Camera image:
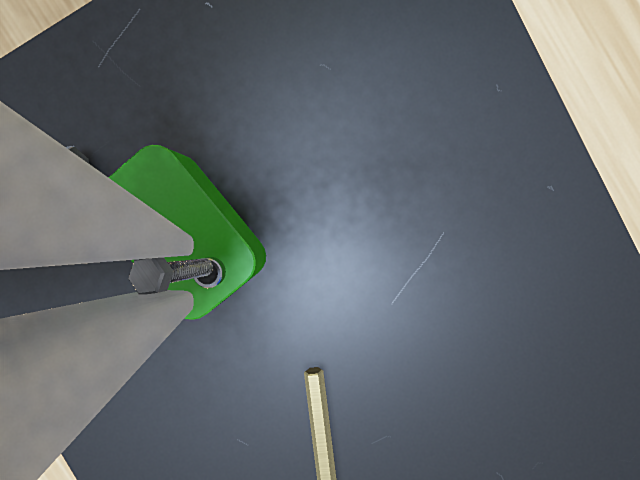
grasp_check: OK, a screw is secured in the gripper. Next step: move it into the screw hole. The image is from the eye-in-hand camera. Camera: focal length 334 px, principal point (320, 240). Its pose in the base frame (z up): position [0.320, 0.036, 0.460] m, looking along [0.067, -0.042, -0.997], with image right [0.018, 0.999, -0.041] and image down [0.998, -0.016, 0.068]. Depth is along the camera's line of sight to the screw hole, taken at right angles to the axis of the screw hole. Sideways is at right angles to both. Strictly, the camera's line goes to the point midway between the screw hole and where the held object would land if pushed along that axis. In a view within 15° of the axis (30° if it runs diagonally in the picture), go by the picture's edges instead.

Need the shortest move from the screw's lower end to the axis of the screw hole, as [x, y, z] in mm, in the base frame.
[2.3, 0.1, 0.0]
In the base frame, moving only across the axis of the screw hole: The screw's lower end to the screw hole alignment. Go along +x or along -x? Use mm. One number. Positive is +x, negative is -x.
+2.3
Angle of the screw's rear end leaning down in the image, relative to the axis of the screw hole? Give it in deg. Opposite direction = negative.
-7
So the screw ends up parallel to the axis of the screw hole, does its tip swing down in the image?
no
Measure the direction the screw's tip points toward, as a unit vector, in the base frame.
[0.07, 0.17, -0.98]
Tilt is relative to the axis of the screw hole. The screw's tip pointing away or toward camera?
toward
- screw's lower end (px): (205, 267)
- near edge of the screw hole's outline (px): (216, 269)
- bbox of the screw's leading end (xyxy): [197, 258, 213, 275]
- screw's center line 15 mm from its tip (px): (176, 271)
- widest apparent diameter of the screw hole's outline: 22 px
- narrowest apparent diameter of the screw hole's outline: 22 px
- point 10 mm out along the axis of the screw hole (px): (194, 279)
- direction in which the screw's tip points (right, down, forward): [0.21, 0.00, 0.98]
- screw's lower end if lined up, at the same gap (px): (205, 273)
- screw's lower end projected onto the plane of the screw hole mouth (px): (206, 266)
